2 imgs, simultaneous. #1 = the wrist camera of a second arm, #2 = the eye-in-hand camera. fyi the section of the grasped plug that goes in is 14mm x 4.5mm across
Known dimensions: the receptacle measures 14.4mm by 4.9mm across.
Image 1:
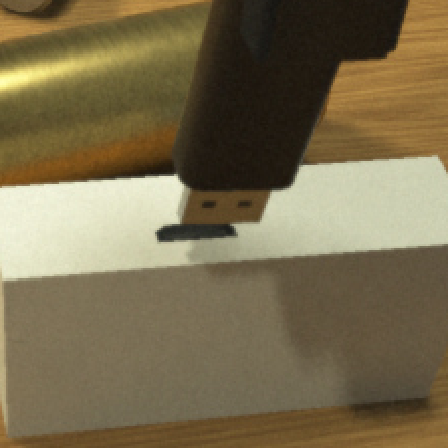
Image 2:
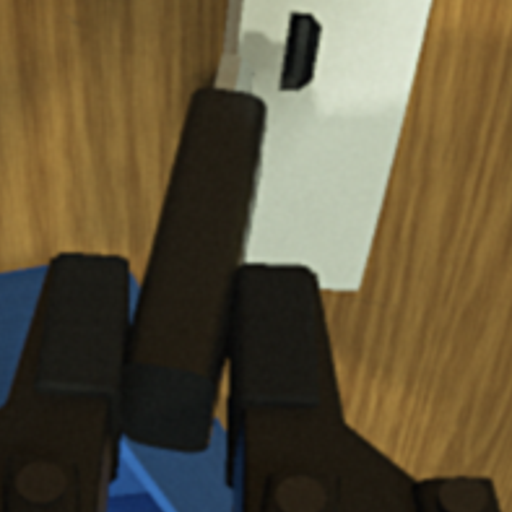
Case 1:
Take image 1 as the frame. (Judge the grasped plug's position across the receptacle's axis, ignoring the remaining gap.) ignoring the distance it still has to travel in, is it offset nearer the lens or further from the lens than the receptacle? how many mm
nearer the lens, 8.9 mm
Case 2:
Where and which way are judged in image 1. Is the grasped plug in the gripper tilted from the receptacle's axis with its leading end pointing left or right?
left
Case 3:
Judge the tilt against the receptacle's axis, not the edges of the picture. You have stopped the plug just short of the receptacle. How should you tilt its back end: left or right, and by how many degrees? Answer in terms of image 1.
Left, 8°
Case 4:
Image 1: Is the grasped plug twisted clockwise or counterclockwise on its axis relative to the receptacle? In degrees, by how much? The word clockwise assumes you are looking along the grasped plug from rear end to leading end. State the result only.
counterclockwise, 2°
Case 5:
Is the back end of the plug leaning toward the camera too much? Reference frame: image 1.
Yes
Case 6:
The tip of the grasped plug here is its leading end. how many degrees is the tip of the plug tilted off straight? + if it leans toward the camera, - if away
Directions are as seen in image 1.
-6°
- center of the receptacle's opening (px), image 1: [195, 231]
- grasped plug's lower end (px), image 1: [216, 215]
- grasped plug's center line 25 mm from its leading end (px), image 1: [261, 78]
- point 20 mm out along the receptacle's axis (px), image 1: [210, 124]
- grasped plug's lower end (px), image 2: [236, 91]
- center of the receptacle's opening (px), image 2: [301, 53]
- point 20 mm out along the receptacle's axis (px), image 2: [307, 145]
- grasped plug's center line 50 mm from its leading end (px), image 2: [166, 408]
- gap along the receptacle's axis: 9.6 mm
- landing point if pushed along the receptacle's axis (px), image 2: [236, 49]
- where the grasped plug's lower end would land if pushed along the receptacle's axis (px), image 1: [208, 264]
